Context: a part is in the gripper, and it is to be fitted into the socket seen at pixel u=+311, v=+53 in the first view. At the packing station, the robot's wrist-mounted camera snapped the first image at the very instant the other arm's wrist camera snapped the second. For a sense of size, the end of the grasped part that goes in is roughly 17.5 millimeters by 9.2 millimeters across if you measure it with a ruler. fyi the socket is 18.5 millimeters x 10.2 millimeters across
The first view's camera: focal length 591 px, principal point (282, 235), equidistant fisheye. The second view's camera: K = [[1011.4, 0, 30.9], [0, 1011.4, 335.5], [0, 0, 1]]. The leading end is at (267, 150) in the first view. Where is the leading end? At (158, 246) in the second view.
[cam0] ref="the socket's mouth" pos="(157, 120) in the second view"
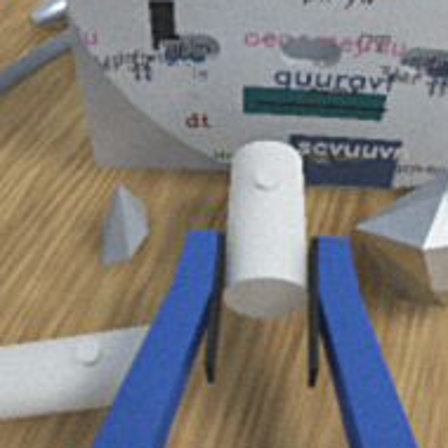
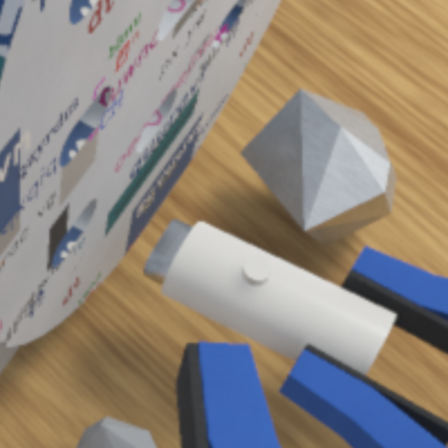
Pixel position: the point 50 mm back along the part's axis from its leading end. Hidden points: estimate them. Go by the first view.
(266, 274)

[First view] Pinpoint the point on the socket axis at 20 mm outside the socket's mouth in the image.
(312, 91)

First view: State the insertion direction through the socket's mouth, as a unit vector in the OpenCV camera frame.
[0.01, -0.76, 0.65]

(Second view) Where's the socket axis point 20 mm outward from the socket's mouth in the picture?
(234, 159)

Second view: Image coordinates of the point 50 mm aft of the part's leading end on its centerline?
(345, 338)

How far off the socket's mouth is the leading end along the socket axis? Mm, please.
11.4 mm

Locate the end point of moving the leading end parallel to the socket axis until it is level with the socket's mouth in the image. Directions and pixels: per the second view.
(119, 225)

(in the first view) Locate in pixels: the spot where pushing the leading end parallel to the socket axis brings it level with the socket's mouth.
(268, 127)

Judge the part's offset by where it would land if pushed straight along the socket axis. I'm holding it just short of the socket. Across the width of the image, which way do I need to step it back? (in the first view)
To the right.

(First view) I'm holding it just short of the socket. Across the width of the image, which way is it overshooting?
To the left.

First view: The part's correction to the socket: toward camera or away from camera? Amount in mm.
Toward camera, 29.0 mm.

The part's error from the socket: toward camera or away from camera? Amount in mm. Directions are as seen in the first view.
Away from camera, 29.0 mm.

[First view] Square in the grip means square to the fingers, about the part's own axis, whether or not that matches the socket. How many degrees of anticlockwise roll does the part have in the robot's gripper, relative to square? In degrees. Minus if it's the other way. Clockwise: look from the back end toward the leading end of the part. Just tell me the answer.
0

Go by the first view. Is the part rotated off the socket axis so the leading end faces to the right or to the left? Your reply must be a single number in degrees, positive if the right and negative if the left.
-1

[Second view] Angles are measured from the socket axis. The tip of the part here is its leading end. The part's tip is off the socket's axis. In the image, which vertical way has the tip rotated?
Down

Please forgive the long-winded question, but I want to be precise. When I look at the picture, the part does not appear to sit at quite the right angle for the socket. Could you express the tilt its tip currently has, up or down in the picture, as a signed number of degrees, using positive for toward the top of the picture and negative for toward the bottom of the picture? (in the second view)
-2°

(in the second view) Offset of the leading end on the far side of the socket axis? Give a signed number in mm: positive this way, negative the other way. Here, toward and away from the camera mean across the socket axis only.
18.0
